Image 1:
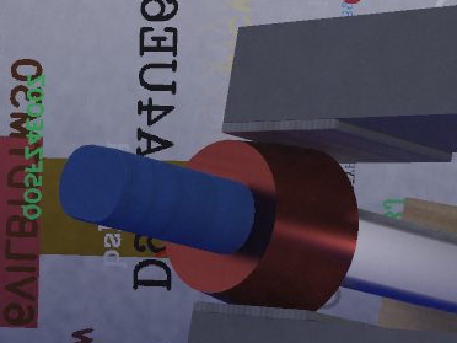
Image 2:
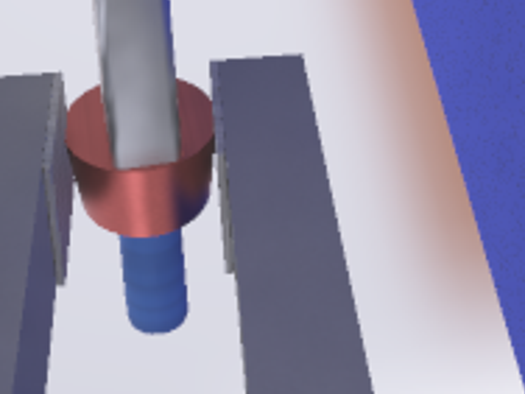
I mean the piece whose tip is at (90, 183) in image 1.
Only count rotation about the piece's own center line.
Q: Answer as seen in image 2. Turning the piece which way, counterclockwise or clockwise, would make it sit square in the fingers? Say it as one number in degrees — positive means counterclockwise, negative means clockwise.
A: -7
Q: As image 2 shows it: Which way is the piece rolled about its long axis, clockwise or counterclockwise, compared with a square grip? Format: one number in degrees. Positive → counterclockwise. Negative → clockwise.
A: 7
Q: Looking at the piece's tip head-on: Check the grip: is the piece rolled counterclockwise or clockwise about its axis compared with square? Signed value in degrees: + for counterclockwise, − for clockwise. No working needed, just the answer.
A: -7
